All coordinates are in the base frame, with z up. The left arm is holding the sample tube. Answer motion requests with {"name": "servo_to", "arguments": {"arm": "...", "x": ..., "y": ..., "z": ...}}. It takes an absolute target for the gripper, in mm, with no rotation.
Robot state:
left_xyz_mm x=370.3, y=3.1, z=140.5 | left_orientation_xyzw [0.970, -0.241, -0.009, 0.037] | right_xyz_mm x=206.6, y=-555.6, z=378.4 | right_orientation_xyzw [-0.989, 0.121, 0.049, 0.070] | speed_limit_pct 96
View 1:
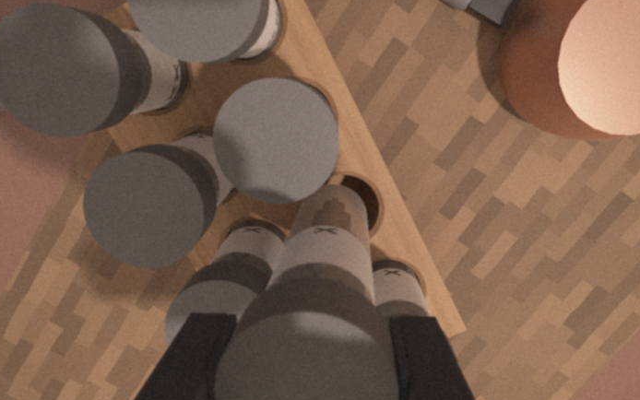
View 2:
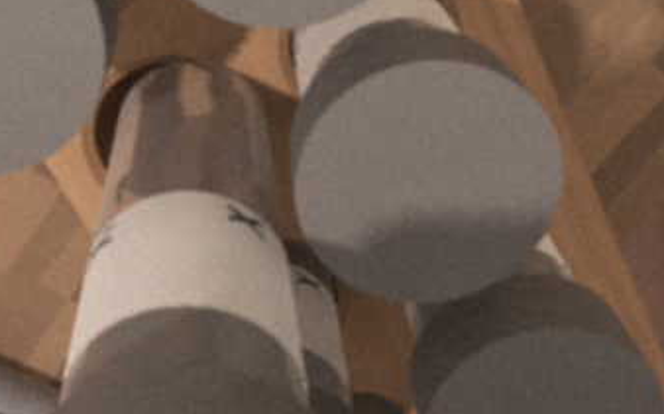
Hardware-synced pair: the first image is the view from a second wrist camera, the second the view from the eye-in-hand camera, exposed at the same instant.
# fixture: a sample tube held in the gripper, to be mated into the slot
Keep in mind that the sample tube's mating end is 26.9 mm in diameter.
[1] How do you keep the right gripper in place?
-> {"name": "servo_to", "arguments": {"arm": "right", "x": 206.6, "y": -555.6, "z": 378.4}}
